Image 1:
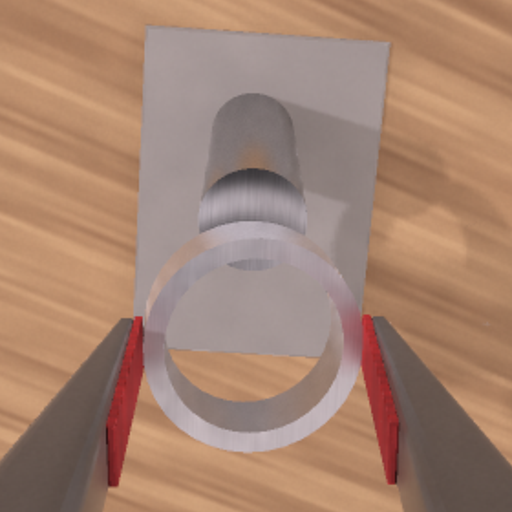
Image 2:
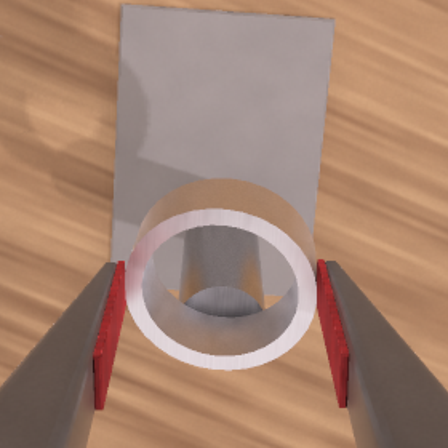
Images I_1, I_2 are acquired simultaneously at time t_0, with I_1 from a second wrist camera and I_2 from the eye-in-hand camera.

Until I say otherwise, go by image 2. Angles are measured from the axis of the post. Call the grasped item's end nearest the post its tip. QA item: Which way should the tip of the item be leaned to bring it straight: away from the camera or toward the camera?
The tip should be leaned 7.4° away from the camera.

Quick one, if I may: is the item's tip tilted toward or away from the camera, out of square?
Toward

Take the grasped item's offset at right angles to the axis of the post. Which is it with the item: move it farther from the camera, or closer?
Move it farther from the camera, 18 mm.

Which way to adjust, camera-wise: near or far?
Far.

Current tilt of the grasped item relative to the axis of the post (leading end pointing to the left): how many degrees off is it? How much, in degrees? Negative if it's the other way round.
-5.6

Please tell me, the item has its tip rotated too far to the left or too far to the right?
Too far to the right.

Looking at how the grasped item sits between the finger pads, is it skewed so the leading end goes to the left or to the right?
right

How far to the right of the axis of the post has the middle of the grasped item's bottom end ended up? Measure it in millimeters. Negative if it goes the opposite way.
1
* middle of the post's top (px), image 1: (253, 220)
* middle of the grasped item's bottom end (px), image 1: (248, 321)
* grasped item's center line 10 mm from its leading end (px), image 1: (253, 342)
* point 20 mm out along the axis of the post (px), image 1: (253, 268)
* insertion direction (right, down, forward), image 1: [-0.02, -0.23, 0.97]
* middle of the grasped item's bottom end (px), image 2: (225, 257)
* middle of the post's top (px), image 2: (221, 327)
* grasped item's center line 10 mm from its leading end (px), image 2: (220, 287)
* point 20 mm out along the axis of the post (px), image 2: (221, 386)
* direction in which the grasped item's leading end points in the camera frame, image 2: [0.07, -0.36, 0.93]
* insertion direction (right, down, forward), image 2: [-0.02, -0.23, 0.97]
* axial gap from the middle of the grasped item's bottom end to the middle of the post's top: 3 mm
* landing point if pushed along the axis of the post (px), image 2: (225, 250)
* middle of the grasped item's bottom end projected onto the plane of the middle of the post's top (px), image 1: (248, 313)

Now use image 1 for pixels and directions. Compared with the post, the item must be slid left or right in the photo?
Right

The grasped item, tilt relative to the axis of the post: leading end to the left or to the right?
left

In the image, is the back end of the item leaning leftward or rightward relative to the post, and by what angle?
Rightward, 5.6°
